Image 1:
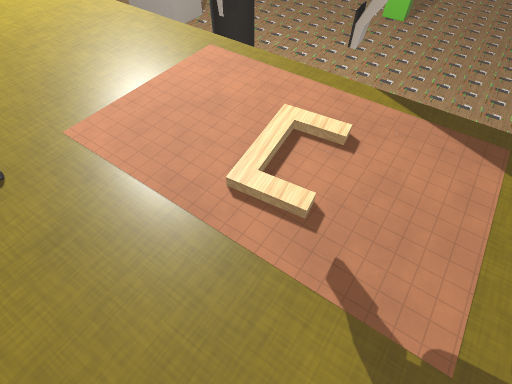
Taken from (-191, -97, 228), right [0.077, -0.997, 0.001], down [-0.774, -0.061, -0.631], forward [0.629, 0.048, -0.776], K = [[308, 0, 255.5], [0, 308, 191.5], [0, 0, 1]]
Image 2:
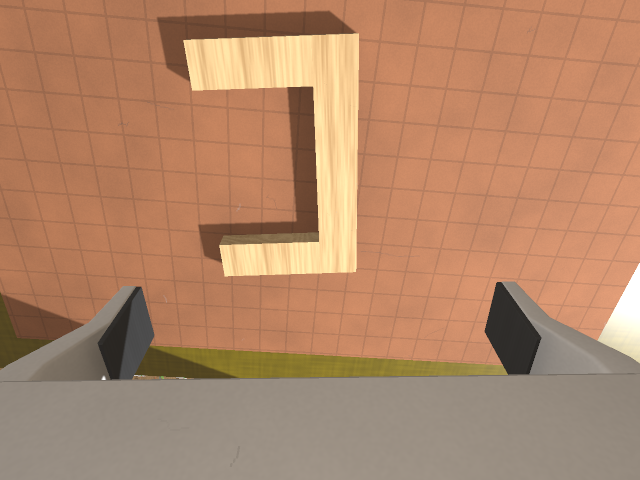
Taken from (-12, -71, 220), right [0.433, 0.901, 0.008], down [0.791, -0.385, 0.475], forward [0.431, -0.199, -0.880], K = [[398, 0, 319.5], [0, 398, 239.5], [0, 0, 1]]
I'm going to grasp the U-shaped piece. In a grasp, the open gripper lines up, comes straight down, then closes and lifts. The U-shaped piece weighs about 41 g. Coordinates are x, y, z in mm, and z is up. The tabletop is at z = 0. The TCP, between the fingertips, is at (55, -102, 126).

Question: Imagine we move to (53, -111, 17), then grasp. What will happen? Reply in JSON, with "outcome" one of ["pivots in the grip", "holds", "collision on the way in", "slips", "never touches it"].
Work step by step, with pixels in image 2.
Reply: Open fingertips: (209, 186) and (396, 184)
Their height above the table: 17 mm
Way in: clear.
Between the pads: nothing. They close 5 mm short of it.
Answer: {"outcome": "never touches it"}
